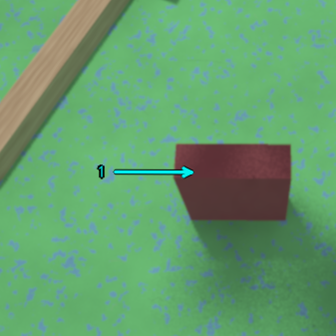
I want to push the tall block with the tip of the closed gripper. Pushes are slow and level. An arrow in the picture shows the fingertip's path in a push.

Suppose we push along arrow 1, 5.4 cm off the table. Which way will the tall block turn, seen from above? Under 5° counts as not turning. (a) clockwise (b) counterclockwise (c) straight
c
